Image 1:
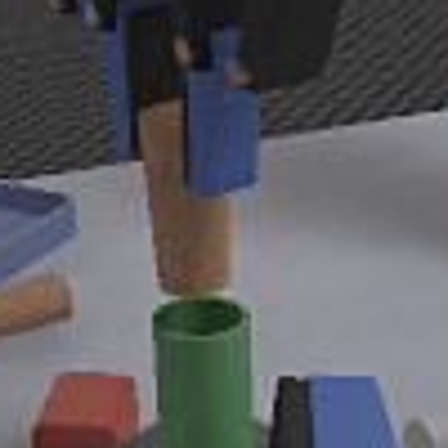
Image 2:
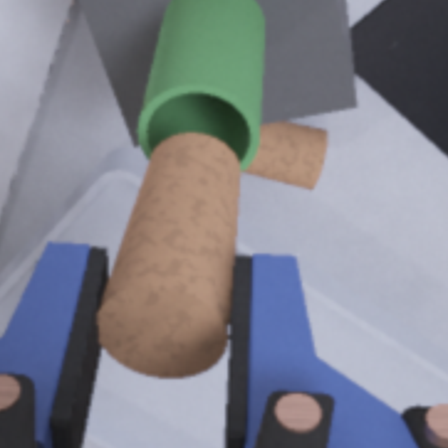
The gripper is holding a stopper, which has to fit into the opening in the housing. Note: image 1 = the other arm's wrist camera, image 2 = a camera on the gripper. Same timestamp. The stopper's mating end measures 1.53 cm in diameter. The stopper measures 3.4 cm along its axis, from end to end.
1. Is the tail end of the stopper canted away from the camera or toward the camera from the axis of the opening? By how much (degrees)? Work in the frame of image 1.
2° away
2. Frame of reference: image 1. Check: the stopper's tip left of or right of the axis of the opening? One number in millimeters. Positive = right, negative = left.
-0.9
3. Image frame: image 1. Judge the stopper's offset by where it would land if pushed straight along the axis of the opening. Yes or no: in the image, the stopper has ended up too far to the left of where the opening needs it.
Yes
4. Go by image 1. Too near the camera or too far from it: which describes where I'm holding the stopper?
Too near the camera.
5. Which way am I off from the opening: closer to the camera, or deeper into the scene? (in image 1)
Closer to the camera.
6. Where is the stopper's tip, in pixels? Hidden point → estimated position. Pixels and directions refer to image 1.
(194, 282)
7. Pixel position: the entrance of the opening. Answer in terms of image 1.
(201, 316)
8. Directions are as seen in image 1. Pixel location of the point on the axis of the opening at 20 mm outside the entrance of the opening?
(196, 220)
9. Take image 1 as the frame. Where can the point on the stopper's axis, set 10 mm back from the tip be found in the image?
(191, 233)
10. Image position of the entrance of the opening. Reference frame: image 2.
(198, 137)
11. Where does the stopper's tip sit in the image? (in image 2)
(194, 171)
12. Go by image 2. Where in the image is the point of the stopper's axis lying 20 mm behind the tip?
(176, 260)
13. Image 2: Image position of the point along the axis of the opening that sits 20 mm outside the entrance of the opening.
(187, 218)
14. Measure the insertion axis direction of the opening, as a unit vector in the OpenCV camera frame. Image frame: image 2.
[0.08, -0.61, 0.78]
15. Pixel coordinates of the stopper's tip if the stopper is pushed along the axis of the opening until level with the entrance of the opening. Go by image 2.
(198, 142)
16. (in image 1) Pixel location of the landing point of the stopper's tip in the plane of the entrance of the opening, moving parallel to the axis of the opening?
(196, 318)
